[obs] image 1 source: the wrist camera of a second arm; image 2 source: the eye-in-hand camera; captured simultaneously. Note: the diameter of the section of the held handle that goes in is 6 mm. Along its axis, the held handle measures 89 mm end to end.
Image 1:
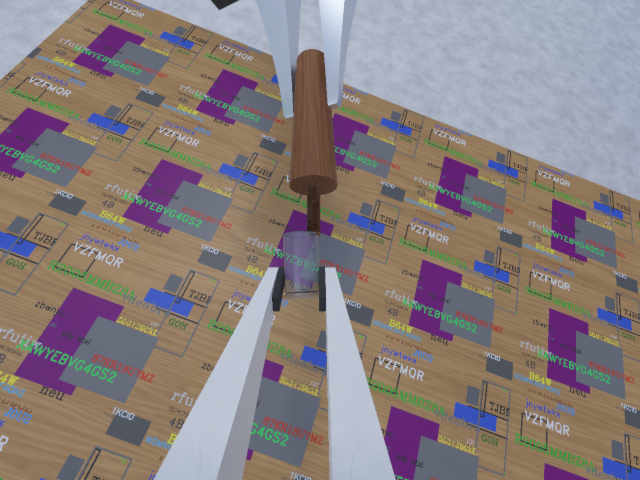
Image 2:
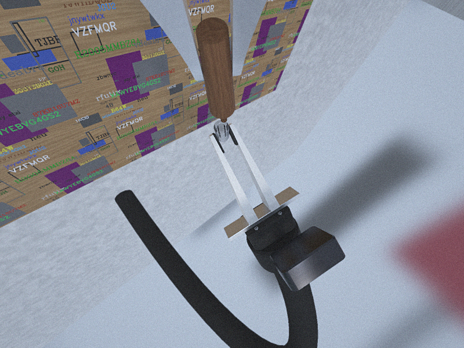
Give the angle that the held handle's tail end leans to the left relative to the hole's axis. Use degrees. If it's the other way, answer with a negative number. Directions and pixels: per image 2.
0
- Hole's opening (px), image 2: [221, 126]
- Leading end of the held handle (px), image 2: [223, 119]
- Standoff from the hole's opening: 0.7 mm
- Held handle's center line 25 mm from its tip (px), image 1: [313, 180]
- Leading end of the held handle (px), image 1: [313, 234]
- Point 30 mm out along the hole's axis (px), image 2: [218, 112]
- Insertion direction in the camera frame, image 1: [0.04, 0.98, -0.20]
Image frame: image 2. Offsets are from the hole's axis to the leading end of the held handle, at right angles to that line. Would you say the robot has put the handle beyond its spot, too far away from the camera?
Yes
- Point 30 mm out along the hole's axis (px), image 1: [298, 165]
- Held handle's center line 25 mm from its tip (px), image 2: [221, 104]
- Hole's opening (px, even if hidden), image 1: [300, 234]
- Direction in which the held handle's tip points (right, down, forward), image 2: [0.04, 0.21, 0.98]
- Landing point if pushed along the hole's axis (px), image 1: [313, 236]
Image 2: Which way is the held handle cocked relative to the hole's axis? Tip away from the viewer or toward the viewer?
Toward
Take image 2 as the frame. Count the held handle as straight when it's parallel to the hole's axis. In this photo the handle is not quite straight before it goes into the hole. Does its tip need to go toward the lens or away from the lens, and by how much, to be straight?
Away from the lens, 4°
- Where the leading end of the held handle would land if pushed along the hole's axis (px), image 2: [223, 120]
